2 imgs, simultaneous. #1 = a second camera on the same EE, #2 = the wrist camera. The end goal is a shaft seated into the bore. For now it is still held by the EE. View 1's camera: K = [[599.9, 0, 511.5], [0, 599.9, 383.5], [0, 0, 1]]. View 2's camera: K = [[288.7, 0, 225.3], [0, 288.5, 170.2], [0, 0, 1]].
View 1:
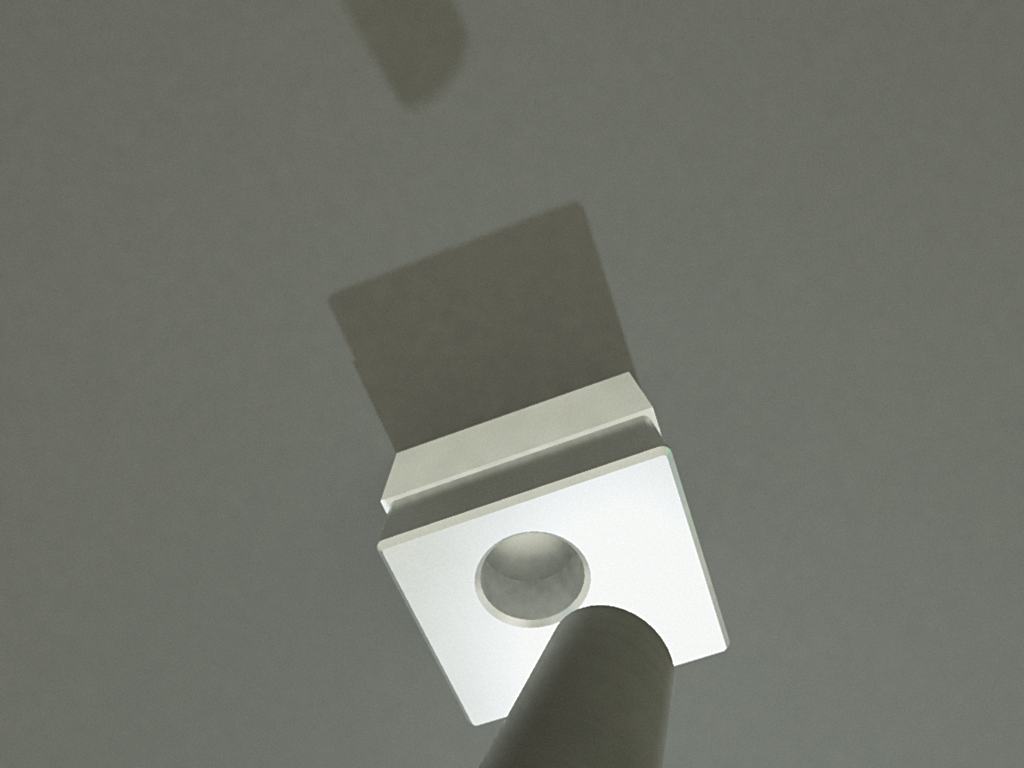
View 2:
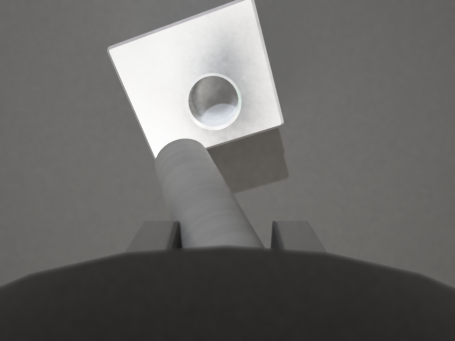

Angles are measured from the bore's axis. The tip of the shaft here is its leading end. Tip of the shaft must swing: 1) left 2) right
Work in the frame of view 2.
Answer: 2
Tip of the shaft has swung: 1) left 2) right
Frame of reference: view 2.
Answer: 1
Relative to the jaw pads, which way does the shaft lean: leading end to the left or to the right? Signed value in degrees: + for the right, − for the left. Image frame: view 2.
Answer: -20.6
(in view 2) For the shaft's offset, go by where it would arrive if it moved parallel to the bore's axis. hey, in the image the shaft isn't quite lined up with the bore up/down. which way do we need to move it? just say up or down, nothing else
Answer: up
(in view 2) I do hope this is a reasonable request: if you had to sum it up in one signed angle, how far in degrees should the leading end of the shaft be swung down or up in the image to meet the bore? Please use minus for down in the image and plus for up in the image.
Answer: -13.5°
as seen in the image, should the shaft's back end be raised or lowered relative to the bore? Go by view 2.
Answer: it should be raised.
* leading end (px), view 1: (609, 665)
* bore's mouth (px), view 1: (532, 581)
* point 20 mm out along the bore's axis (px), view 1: (538, 638)
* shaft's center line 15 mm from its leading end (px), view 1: (591, 719)
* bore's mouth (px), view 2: (213, 102)
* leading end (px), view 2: (182, 162)
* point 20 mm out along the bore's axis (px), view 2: (211, 109)
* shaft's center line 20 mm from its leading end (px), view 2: (195, 192)
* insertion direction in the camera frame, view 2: [0.00, -0.38, 0.92]
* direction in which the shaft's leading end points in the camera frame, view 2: [-0.35, -0.56, 0.75]
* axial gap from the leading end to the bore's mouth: 45.5 mm
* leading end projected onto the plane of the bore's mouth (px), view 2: (193, 133)
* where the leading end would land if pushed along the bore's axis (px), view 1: (576, 522)
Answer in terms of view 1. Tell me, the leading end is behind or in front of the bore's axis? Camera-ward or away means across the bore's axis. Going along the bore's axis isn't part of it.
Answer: in front
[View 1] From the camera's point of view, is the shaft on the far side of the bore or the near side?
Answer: The near side
